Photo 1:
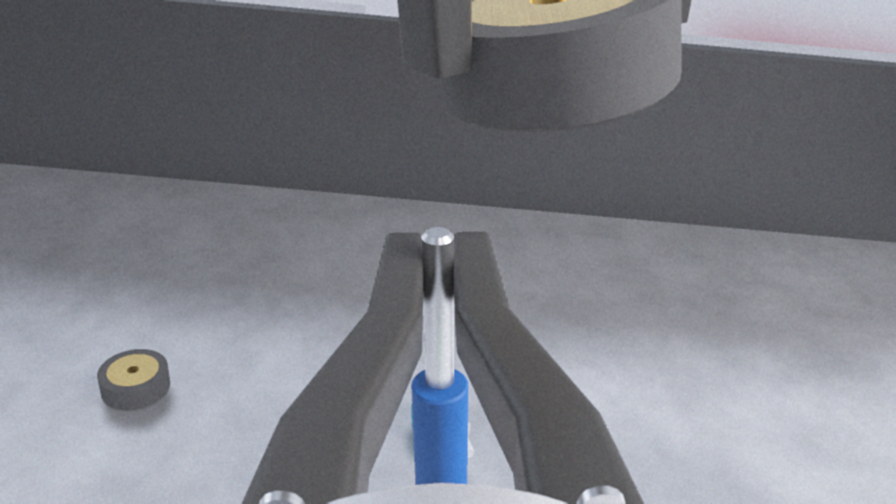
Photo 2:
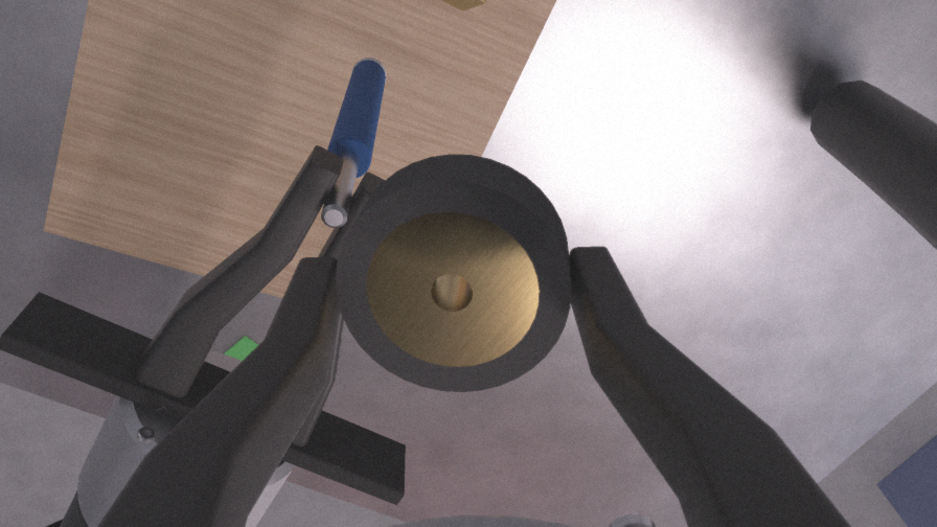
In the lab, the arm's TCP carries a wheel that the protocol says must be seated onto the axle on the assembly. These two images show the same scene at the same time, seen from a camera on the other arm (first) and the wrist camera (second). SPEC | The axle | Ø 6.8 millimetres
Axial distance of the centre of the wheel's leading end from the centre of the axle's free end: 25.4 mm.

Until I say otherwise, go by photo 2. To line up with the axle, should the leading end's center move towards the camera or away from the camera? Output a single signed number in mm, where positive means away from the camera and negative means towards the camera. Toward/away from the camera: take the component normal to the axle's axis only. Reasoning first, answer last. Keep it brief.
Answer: Photo 2: leading end at (460, 256), axle at (333, 218)
Photo 1: leading end at (559, 85), axle at (437, 232)
Let g be the gap along the axis, d the offset away from photo 2's camera, and s the offset to the right in photo 2
s ≈ 31.5 mm
In photo 2 it looks 1.5 mm out along the axis: 0.45 g + 0.88 d - 0.16 s = 1.5
In photo 1 it looks 31.0 mm out along the axis: 0.87 g - 0.45 d + 0.2 s = 31.0
Solving: g = 25.5 mm, d = -5.6 mm
=> 5.6
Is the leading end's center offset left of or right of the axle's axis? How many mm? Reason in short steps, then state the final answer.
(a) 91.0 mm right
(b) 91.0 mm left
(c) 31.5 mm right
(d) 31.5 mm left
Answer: Leading end at (460, 256), axle at (333, 218)
Gap along the axis ≈ 25.4 mm
Pushed straight on, it lands at (457, 209)
Its miss has a component of 122.0 px right
Scale that way ≈ 3.87 px/mm
Offset = 122.0 / 3.87 = 31.5 mm
=> c
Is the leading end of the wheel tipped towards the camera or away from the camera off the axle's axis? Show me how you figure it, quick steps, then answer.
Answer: Leading end at (460, 256)
10 mm back along its center line: (456, 275)
If it were straight, that would be at (462, 278)
The difference has a component of 2.3 px towards the camera
At about 3.96 px/mm, that's 2.3 / 3.96 = 0.6 mm
Its back end leans asin(0.6 / 10) = 3° that way, so its leading end points away from the camera
=> Away
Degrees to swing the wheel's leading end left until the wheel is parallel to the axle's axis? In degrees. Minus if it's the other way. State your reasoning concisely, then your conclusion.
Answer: Leading end at (460, 256)
10 mm back along its center line: (456, 275)
If it were straight, that would be at (462, 278)
The difference has a component of 6.5 px left
At about 4.55 px/mm, that's 6.5 / 4.55 = 1.4 mm
Its back end leans asin(1.4 / 10) = 8° that way, so its leading end points right
=> 8
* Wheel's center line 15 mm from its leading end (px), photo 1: (553, 15)
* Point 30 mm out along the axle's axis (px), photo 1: (435, 94)
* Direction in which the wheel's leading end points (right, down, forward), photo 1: [0.17, 0.84, 0.51]
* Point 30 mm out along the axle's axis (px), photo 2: (319, 276)
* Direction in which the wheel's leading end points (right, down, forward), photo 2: [0.10, -0.42, 0.90]
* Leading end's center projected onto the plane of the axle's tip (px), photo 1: (551, 192)
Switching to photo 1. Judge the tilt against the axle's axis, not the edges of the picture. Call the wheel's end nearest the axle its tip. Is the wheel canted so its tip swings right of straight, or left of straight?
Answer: Right
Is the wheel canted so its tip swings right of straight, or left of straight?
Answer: Right
